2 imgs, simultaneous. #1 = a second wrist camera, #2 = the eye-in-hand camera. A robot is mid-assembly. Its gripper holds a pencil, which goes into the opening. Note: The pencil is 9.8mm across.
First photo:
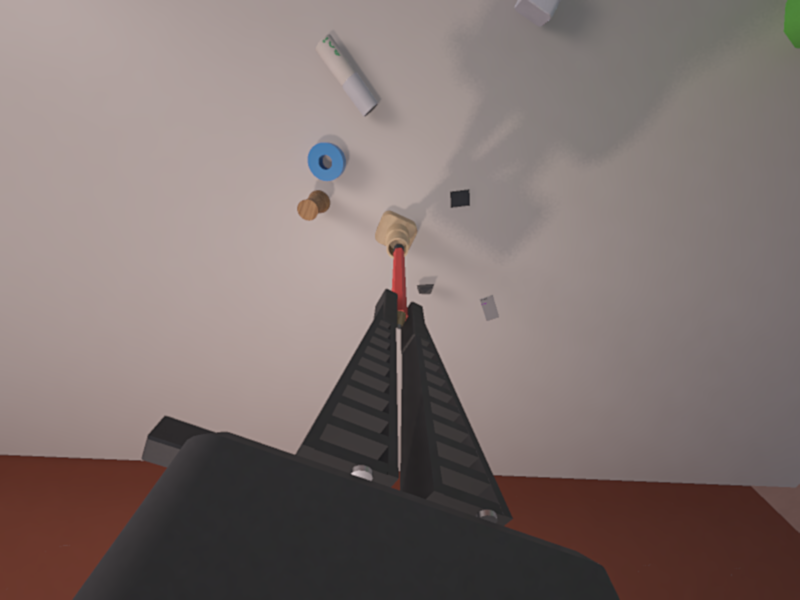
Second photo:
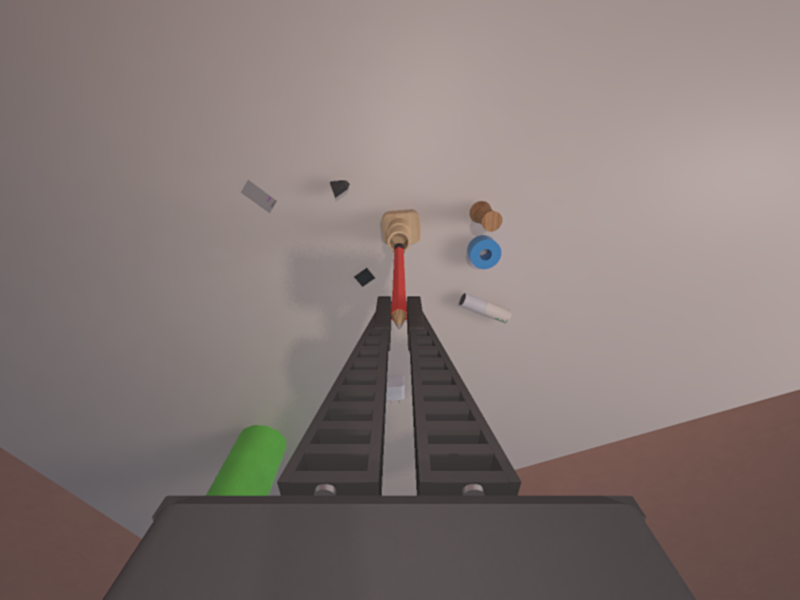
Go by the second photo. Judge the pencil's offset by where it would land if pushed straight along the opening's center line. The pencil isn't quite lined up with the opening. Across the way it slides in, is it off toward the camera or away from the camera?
away
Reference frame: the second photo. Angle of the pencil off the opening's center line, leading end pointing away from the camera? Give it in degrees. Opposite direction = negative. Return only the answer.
-0.2
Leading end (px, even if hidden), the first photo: (399, 248)
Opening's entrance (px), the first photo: (397, 248)
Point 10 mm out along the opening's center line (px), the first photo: (397, 252)
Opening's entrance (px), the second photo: (399, 242)
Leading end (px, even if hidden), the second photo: (399, 247)
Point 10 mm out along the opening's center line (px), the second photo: (399, 245)
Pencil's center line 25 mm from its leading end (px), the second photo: (399, 256)
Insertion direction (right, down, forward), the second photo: [0.00, -0.45, 0.89]
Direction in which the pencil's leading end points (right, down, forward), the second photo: [0.00, -0.45, 0.89]
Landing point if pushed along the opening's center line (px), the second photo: (399, 245)
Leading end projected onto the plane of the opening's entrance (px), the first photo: (399, 246)
